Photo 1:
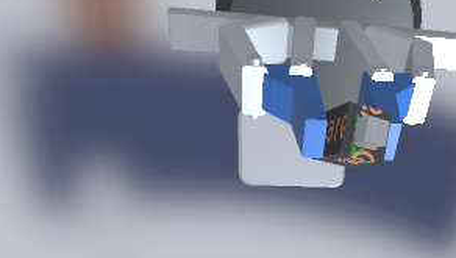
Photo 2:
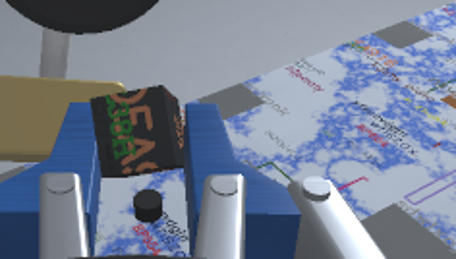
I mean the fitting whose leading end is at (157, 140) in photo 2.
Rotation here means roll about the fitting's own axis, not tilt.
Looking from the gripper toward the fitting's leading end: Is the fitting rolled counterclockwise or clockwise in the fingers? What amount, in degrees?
counterclockwise, 10.1°
